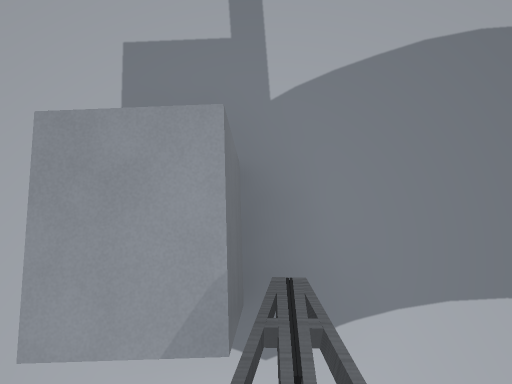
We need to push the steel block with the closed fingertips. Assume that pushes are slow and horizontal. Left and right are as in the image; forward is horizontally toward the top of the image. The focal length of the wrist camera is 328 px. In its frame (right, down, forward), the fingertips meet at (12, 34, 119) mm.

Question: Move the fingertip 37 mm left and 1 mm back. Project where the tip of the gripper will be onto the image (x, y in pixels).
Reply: (186, 290)

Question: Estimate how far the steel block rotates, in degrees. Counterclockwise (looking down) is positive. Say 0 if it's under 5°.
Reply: -35
